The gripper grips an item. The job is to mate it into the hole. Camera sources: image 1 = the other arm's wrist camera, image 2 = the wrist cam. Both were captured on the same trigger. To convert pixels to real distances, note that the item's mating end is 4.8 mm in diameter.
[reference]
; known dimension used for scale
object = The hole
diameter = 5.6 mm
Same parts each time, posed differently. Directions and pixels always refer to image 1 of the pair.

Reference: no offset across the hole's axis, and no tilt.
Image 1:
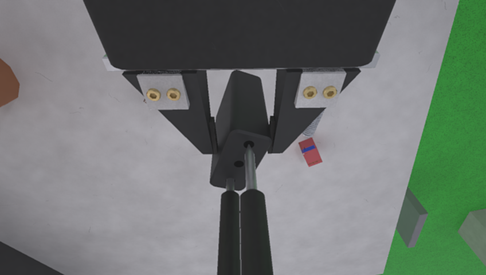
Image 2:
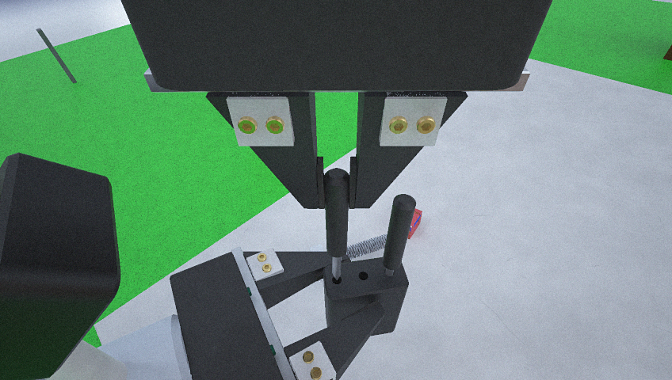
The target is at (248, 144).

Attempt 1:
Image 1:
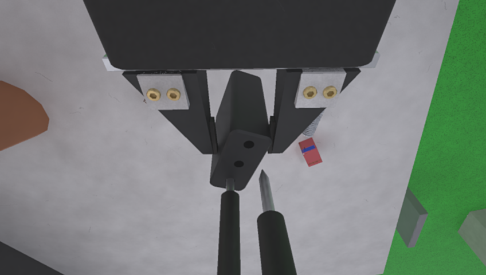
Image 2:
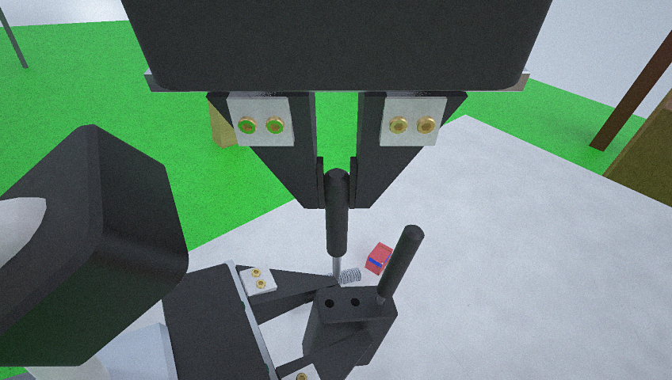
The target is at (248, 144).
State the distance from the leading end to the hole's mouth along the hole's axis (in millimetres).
11.8

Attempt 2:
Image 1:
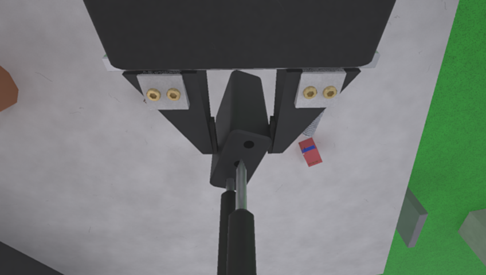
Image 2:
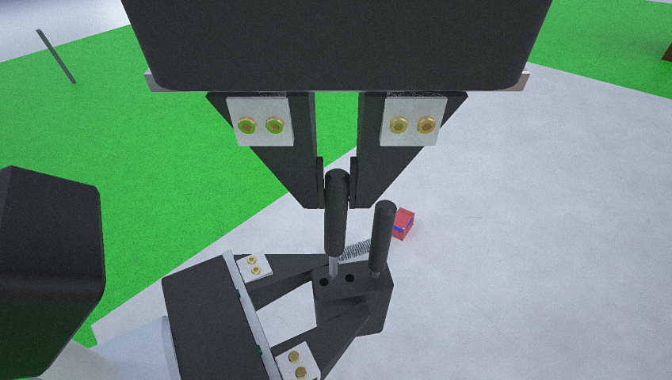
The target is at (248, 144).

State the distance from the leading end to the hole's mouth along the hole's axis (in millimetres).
6.2

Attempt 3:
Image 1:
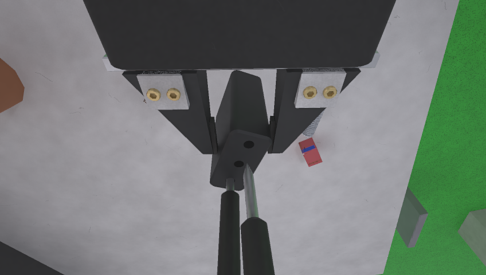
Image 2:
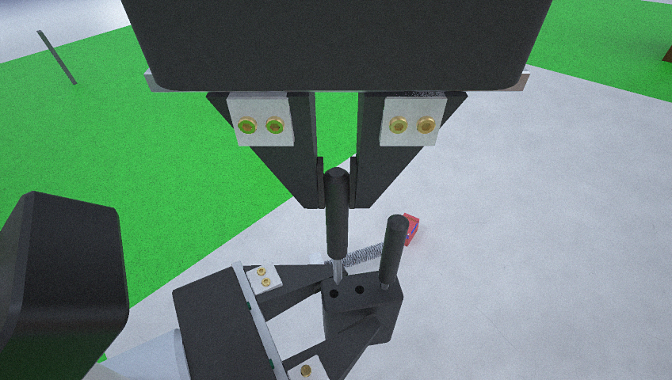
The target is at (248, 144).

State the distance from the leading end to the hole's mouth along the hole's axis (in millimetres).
11.4
